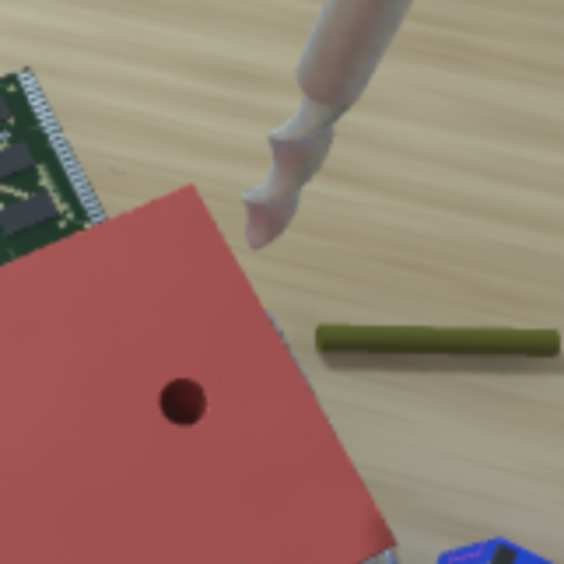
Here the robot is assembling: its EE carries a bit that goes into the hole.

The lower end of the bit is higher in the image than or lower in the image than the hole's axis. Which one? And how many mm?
higher, 15 mm
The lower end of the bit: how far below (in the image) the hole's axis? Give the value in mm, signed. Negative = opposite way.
-15
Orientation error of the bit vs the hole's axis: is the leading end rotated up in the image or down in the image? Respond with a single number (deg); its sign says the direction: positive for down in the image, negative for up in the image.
-0.6
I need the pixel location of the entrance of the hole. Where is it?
[184, 402]
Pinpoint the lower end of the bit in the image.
[257, 226]
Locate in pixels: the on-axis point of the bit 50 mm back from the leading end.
[357, 22]
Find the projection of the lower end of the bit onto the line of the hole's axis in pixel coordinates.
[238, 332]
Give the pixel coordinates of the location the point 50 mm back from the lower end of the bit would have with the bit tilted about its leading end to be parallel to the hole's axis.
[392, 16]
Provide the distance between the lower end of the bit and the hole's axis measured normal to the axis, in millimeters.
15 mm
